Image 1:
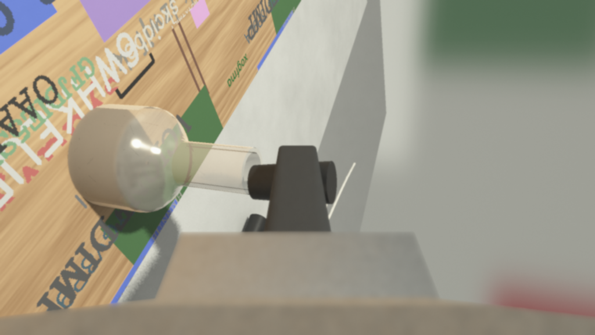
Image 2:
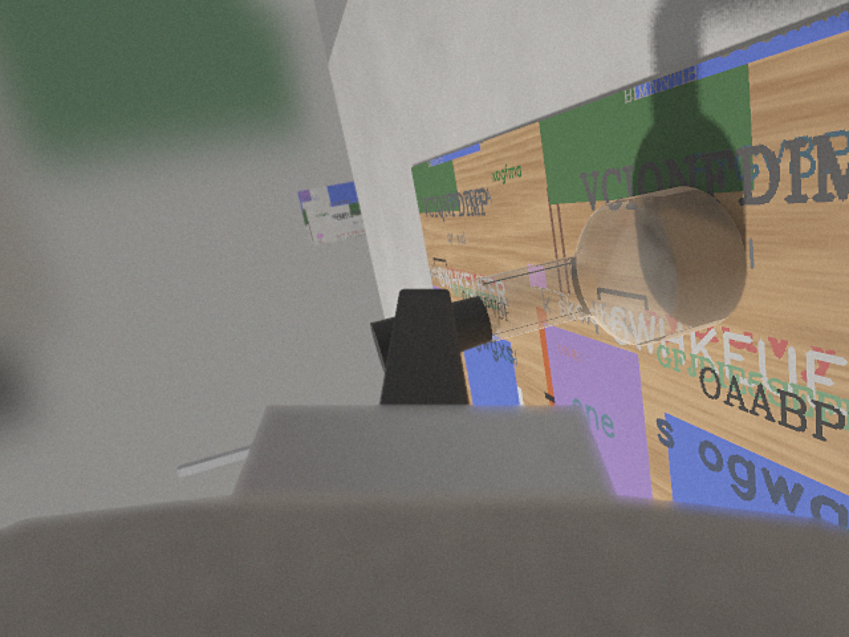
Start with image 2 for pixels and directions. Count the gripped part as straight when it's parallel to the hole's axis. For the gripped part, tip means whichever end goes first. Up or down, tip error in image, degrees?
Up 2°
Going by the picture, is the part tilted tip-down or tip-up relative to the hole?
tip-up
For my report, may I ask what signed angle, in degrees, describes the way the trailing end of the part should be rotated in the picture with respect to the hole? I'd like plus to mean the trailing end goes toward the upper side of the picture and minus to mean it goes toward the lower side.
+2°
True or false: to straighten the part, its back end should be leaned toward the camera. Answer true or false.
true
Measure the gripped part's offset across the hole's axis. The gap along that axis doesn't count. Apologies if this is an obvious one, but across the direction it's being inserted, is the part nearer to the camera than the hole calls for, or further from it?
nearer
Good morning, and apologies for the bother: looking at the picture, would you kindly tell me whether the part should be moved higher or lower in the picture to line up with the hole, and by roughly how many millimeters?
Higher, by 2.2 mm
